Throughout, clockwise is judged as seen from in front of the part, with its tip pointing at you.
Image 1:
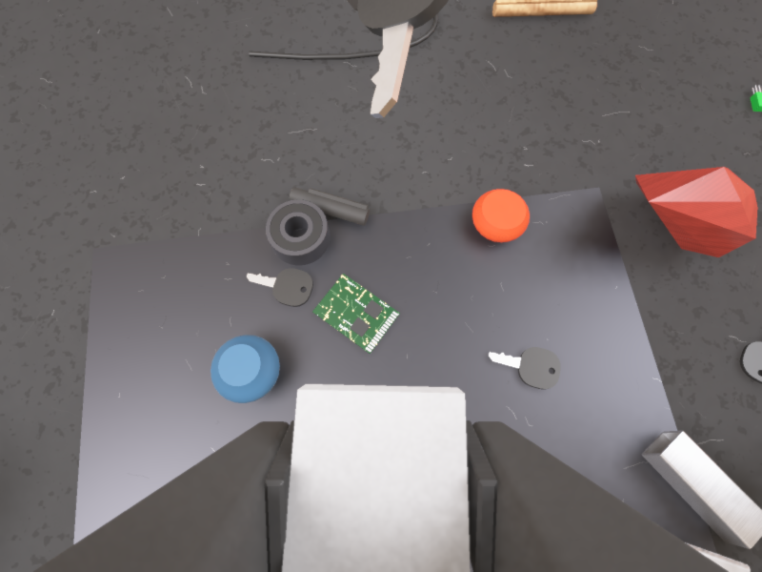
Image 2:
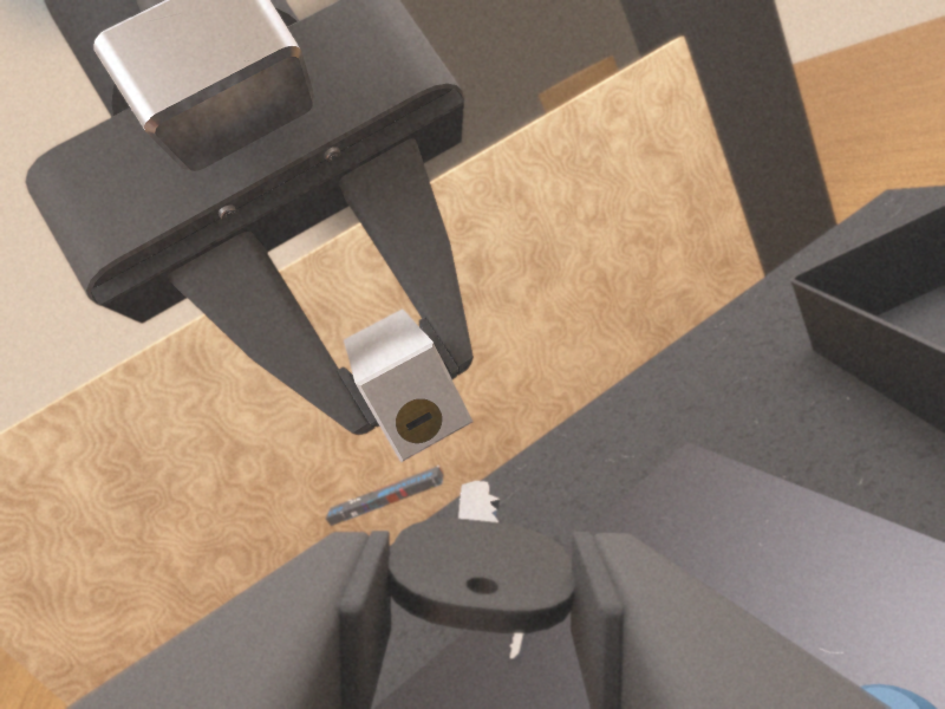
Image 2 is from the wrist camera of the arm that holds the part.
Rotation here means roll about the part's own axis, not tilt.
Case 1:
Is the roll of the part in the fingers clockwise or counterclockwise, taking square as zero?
counterclockwise
